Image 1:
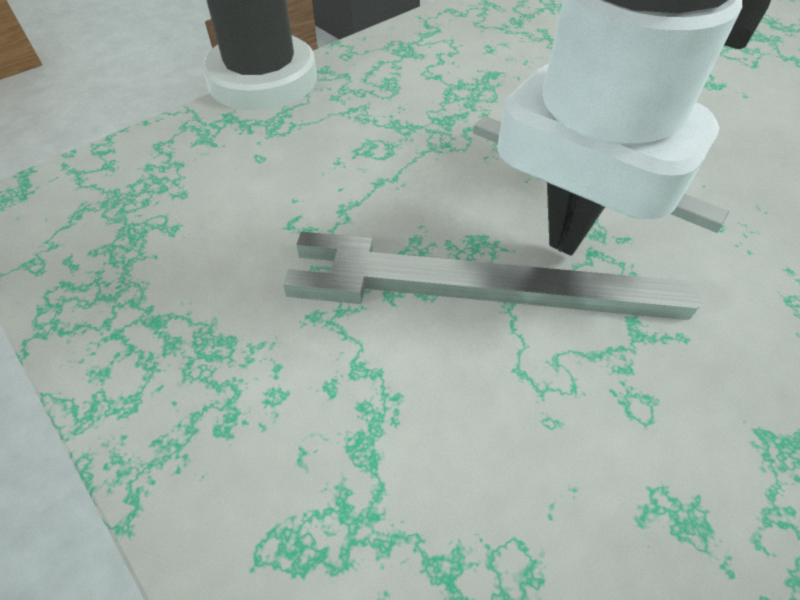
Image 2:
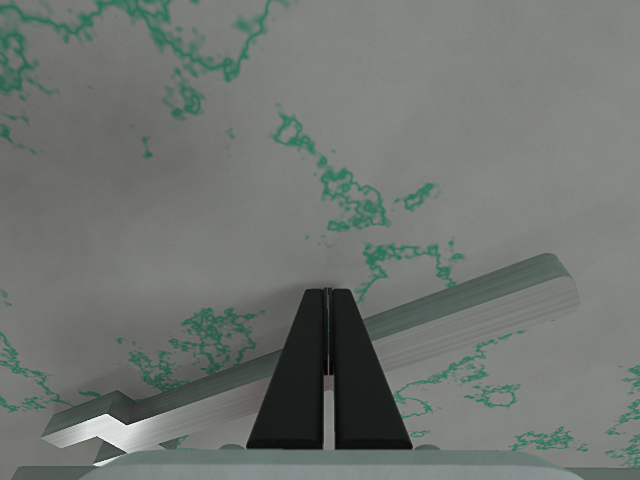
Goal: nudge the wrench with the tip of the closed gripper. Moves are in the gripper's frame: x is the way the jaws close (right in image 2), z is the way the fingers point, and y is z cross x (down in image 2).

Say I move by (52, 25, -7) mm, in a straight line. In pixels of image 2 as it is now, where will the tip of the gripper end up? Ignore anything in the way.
(476, 360)

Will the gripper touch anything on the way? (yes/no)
yes

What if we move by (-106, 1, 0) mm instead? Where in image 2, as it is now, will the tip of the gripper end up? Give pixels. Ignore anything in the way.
(13, 298)
